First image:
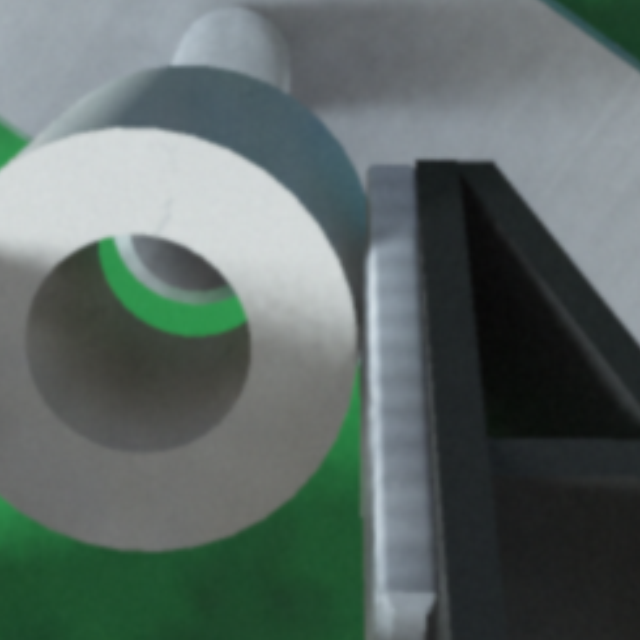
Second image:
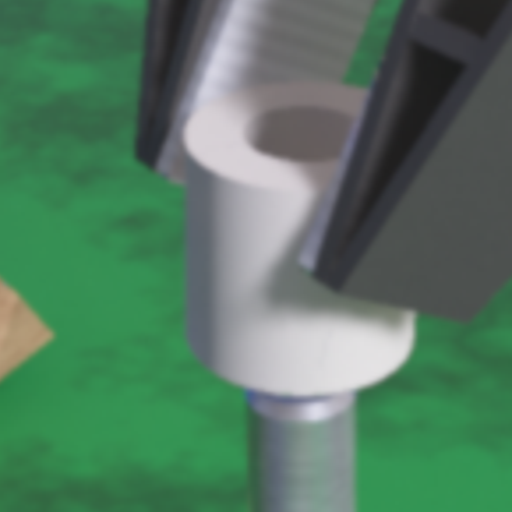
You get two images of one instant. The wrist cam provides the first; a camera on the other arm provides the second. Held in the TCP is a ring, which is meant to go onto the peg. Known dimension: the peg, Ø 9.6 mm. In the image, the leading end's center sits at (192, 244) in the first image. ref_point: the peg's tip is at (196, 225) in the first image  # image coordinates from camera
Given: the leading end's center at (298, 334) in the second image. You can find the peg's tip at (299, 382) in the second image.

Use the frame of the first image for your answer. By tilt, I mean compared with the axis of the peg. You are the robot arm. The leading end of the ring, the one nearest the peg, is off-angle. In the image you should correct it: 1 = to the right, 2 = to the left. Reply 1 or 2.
2

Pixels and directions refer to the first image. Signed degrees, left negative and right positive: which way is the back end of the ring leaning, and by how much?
-4°

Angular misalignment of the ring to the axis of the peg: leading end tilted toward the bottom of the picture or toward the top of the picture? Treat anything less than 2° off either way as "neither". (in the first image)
neither
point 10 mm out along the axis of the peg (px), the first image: (186, 269)
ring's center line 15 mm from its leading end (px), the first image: (151, 319)
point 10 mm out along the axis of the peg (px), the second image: (298, 281)
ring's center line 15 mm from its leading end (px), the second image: (303, 179)
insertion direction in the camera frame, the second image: [0.07, 0.86, 0.51]
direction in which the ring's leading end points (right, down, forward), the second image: [0.04, 0.83, 0.56]
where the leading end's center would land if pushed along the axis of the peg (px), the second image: (299, 382)
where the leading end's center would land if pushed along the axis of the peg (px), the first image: (197, 224)

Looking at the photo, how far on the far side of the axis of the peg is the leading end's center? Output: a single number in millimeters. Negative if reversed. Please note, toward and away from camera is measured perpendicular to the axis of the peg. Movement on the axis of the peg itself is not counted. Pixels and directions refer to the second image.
0.0

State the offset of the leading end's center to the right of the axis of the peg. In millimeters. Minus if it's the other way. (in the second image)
-0.1
